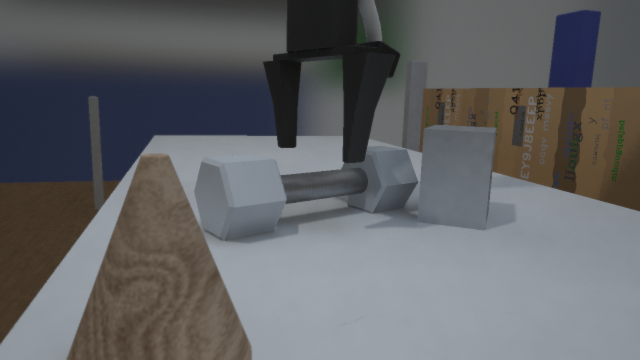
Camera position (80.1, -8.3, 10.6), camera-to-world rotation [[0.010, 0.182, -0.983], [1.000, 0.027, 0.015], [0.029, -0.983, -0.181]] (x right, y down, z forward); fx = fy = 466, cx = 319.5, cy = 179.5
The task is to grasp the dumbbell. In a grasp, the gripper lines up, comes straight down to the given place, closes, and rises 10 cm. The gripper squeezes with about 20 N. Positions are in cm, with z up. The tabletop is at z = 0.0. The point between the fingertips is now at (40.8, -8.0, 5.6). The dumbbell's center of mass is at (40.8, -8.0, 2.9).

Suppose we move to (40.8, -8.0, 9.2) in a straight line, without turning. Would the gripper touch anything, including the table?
No
